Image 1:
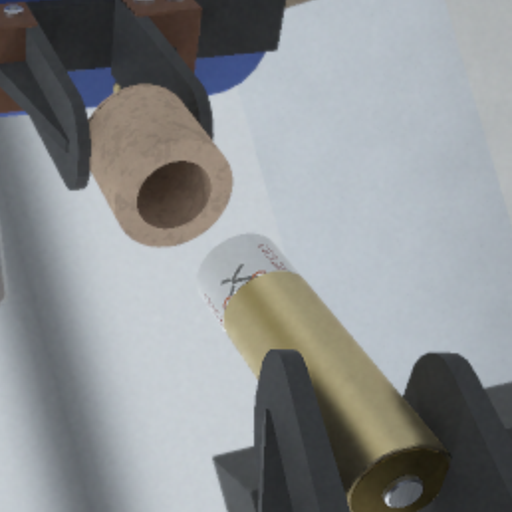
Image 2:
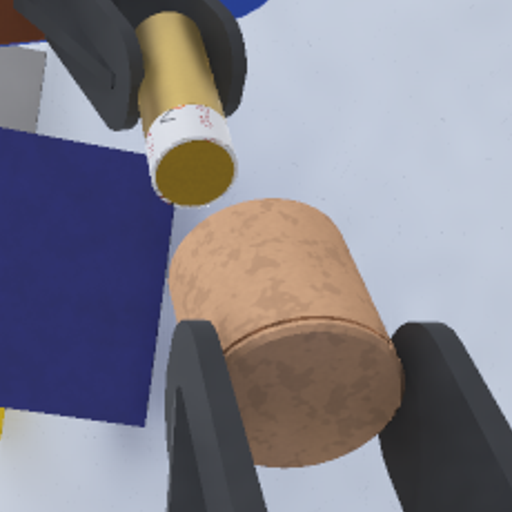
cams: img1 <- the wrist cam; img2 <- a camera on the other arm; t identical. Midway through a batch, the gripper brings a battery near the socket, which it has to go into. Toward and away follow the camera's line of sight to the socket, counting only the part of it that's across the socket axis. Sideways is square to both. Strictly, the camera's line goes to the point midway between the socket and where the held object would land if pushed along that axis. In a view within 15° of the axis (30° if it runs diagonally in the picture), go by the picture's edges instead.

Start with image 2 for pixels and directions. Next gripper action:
Swing the battery's tail end 2.1 degrees to the left, pivoting on its leading end. Shift the battery 4.2 mm to the right and 5.2 mm nearer to the camera. Then slide it straight in.
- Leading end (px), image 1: (237, 269)
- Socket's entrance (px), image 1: (173, 195)
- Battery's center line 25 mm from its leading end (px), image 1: (307, 363)
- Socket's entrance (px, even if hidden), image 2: (256, 270)
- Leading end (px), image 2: (194, 174)
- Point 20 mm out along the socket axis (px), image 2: (229, 193)
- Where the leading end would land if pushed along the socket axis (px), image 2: (235, 306)
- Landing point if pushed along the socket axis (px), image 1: (168, 167)

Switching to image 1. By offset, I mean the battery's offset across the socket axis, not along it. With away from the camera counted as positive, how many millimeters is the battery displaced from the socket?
-6.3 mm
